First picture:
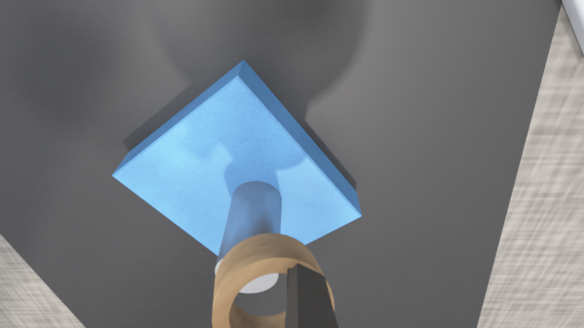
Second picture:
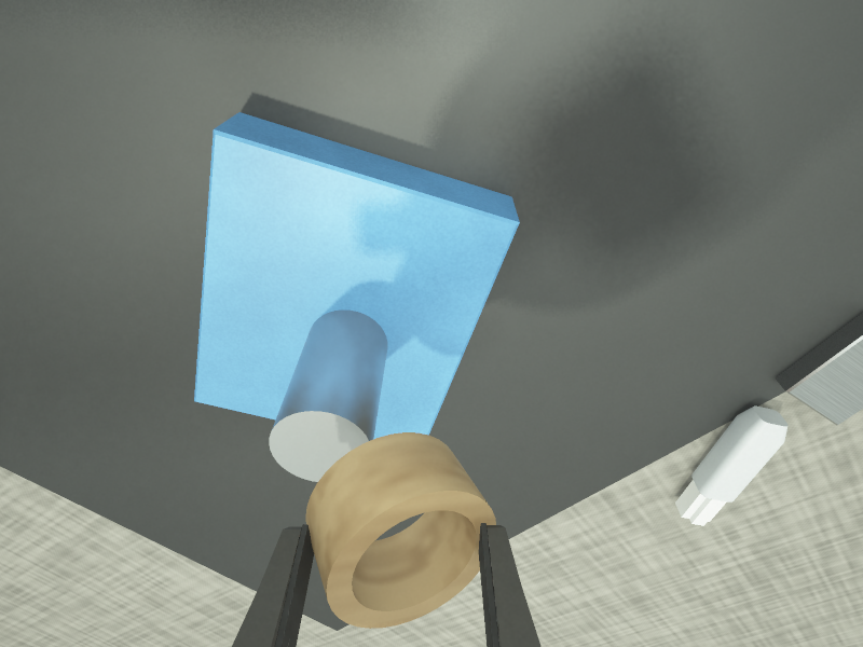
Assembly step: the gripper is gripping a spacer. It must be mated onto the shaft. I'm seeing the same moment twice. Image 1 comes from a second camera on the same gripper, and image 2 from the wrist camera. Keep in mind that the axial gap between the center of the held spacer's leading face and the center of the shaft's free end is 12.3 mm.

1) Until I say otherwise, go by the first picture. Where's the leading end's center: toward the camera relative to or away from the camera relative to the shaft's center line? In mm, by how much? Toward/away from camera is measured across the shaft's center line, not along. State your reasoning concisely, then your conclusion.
The first picture: leading end at [268, 282], shaft at [246, 274]
The second picture: leading end at [385, 497], shaft at [320, 448]
Let g be the gap along the axis, d the offset away from the first picture's camera, and s the offset to the right in the first picture
s ≈ 7.1 mm
In the first picture it looks 1.5 mm out along the axis: 0.8 g + 0.6 d - 0.02 s = 1.5
In the second picture it looks 14.6 mm across the axis (right is positive): -0.71 d + 0.71 s = 14.6
Solving: g = 12.2 mm, d = -13.5 mm
Final answer: Toward, 13.5 mm
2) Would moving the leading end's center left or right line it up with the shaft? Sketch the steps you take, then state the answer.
Leading end at [268, 282], shaft at [246, 274]
Gap along the axis ≈ 12.3 mm
Pushed straight on, it lands at [270, 249]
Its miss has a component of 21.2 px right
Scale that way ≈ 2.97 px/mm
Offset = 21.2 / 2.97 = 7.1 mm
Final answer: Left
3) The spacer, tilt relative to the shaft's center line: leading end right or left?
Left
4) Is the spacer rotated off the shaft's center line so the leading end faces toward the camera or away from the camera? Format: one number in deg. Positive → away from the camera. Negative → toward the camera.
25
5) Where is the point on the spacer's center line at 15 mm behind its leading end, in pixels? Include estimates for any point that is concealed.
[274, 312]
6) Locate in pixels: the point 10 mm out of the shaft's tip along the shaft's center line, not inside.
[243, 299]
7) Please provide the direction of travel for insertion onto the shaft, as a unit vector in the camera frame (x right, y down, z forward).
[0.01, -0.57, 0.82]
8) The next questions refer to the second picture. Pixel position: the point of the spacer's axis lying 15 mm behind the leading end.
[415, 558]
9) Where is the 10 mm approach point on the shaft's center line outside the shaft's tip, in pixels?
[310, 486]
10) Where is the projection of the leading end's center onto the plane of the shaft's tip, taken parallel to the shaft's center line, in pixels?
[391, 449]
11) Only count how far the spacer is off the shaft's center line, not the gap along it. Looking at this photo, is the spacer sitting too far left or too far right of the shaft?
It's sitting too far right.
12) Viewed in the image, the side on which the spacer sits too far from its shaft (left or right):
Right
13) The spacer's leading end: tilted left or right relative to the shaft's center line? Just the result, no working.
Left
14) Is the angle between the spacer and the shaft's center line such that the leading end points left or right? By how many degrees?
Left, 23 degrees
